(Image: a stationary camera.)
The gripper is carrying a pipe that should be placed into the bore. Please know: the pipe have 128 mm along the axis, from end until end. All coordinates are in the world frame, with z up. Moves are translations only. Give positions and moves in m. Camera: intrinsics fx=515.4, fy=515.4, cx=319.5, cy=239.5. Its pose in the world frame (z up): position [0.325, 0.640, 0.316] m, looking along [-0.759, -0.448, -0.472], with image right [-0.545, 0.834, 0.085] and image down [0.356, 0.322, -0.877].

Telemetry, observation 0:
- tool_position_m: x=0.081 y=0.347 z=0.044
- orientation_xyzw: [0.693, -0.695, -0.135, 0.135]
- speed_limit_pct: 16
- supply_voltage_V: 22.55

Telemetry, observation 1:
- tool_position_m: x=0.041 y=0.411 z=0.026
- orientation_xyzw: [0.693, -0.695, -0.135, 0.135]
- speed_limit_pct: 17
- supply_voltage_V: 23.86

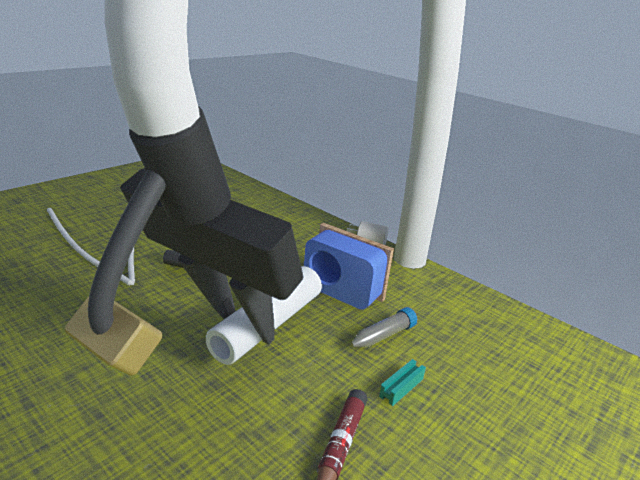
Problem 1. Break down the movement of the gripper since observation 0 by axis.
x=-0.040 y=0.064 z=-0.018

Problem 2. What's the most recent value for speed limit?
17%

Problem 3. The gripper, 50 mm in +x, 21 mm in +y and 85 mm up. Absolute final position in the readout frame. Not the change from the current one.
x=0.091 y=0.432 z=0.111
